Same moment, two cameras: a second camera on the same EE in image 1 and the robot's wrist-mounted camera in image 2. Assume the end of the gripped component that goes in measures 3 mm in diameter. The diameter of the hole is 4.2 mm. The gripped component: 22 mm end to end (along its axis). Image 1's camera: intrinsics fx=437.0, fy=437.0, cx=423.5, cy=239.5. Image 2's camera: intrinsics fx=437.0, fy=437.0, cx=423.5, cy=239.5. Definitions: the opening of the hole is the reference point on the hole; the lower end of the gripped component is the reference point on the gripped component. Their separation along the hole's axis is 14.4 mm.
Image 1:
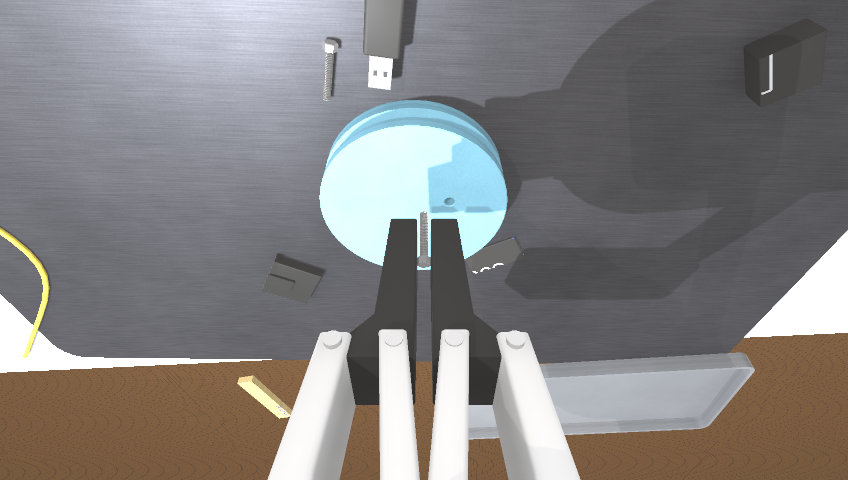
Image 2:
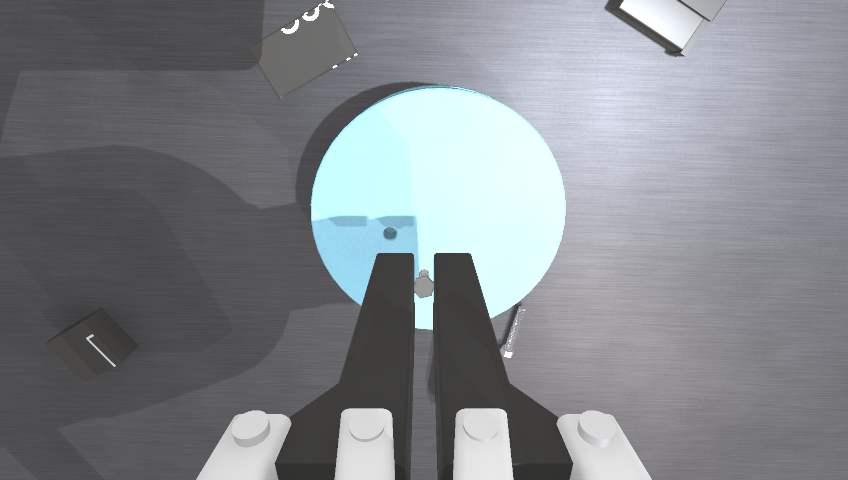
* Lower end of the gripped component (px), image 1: [423, 213]
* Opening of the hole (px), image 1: [449, 202]
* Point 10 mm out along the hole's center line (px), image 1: [450, 218]
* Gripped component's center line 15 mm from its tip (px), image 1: [424, 248]
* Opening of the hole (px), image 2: [389, 233]
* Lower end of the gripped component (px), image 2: [424, 274]
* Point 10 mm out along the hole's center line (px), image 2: [387, 246]
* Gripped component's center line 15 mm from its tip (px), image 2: [423, 283]
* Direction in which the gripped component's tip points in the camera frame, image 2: [0.01, -0.07, 1.00]
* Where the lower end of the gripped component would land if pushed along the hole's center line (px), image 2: [424, 253]
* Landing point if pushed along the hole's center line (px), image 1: [423, 189]
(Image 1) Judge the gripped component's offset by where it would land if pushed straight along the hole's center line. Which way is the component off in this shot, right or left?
It's off to the left.
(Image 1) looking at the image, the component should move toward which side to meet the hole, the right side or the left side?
the right side
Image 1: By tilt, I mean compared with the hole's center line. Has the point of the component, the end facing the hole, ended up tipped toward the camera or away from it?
Toward the camera
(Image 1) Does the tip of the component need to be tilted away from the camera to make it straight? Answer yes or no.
yes
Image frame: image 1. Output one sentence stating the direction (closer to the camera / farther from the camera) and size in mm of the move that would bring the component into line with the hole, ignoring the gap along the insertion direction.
Move it 7.1 mm farther from the camera.
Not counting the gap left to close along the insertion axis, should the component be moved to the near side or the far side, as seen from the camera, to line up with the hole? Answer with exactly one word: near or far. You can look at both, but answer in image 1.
far
